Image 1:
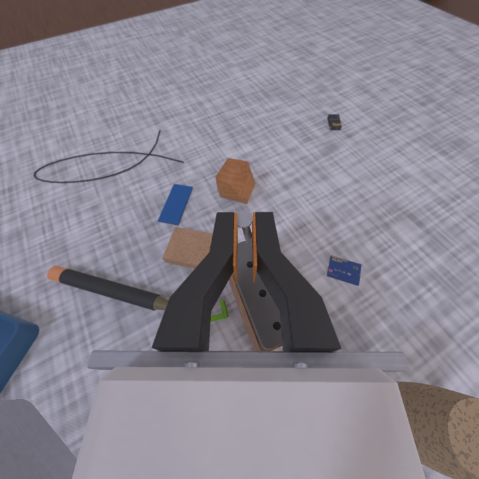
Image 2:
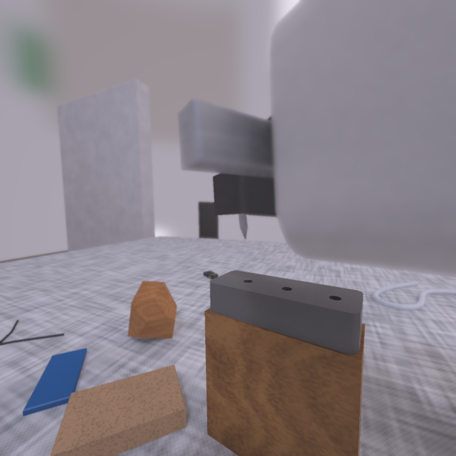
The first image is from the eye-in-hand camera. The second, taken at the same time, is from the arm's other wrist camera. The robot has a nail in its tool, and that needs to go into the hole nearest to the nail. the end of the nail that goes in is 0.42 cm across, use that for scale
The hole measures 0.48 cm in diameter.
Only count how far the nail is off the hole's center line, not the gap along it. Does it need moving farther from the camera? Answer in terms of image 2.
No.
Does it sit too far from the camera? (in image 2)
Yes.
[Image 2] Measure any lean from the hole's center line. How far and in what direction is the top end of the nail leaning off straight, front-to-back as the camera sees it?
4.8° toward the camera
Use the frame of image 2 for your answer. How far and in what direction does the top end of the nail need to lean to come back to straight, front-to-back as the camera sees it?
4.8° away from the camera
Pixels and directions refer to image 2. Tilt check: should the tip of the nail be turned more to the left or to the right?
left
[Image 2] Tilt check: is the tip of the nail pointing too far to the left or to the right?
right
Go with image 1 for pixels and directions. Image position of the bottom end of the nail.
(251, 247)
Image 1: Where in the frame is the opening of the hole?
(250, 264)
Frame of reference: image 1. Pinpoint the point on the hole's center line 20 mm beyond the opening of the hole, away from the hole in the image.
(250, 251)
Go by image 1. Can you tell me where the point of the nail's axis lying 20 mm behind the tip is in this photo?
(246, 230)
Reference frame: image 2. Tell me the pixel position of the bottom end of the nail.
(245, 239)
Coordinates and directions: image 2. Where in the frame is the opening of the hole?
(247, 281)
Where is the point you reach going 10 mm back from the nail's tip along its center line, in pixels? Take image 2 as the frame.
(243, 220)
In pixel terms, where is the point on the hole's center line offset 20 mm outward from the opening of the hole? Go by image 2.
(247, 243)
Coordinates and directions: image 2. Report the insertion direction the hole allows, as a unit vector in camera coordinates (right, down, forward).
[0.01, 1.00, 0.09]
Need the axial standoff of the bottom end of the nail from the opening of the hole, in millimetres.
22 mm
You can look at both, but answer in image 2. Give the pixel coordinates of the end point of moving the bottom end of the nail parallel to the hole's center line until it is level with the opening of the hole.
(245, 280)
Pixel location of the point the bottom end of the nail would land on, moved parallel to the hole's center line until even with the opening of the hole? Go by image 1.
(250, 261)
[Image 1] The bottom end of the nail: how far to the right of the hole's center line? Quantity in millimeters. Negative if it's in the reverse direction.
0
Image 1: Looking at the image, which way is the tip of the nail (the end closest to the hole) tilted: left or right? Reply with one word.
right
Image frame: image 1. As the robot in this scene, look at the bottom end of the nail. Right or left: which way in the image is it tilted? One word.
right
